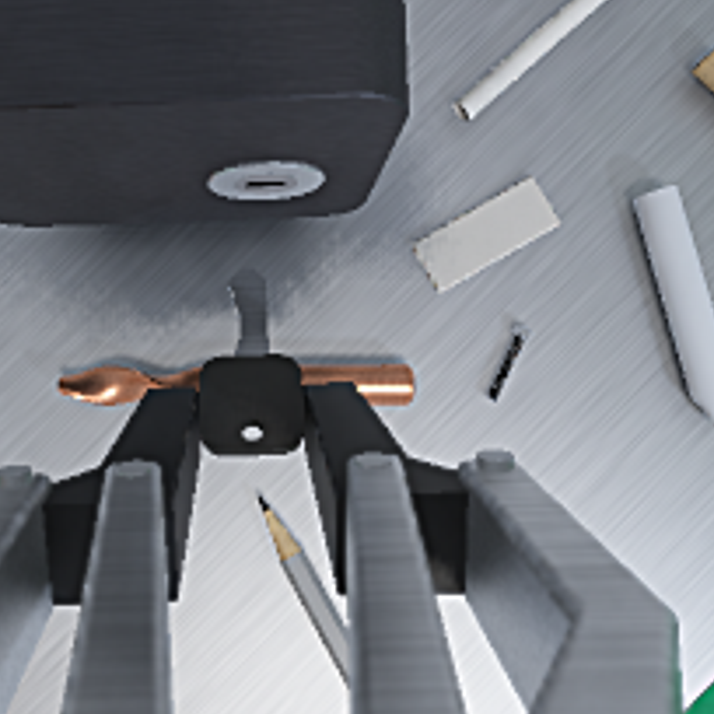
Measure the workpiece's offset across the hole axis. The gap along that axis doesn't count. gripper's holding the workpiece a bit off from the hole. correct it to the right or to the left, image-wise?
to the right
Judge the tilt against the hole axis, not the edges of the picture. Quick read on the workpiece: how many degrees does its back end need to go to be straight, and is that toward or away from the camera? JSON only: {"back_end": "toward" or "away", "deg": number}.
{"back_end": "away", "deg": 23}
